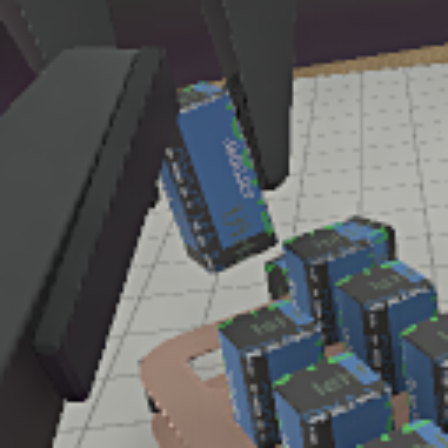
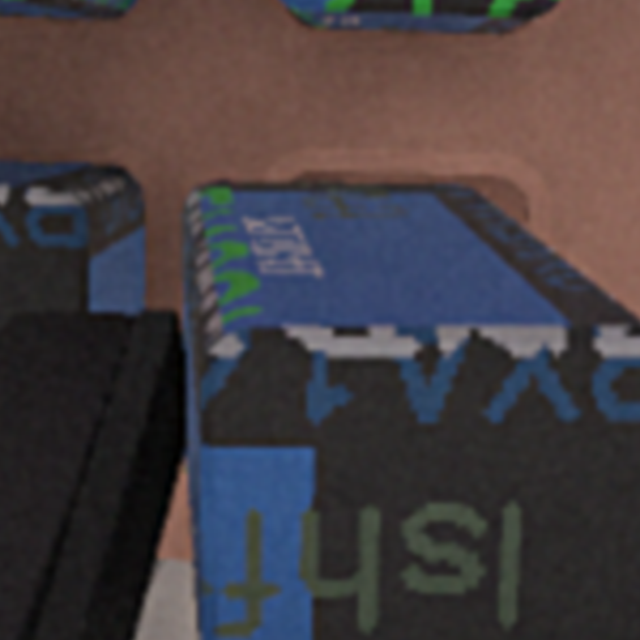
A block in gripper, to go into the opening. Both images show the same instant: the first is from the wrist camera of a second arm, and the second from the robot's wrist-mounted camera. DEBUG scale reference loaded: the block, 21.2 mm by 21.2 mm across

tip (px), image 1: [233, 249]
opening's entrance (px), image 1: [233, 359]
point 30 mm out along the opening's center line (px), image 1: [216, 266]
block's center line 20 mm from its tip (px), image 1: [210, 185]
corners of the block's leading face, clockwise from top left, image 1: [188, 255], [251, 226], [279, 244], [213, 275]
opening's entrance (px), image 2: [403, 298]
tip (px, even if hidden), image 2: [337, 334]
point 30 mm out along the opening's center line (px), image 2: [410, 350]
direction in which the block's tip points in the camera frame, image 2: [-0.19, -0.33, 0.93]
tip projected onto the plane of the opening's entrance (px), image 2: [345, 277]
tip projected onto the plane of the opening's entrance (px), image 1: [252, 355]

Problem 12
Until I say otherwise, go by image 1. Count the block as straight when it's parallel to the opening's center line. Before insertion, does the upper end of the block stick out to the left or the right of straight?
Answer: left

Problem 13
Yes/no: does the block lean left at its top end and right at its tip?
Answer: yes

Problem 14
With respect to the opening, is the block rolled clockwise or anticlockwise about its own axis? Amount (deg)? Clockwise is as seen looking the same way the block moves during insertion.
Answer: 0°

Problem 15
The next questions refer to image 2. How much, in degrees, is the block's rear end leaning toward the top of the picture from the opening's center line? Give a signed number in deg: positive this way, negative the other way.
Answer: -5

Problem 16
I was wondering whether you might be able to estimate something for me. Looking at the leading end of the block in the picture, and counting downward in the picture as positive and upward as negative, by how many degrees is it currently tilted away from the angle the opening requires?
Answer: -5°
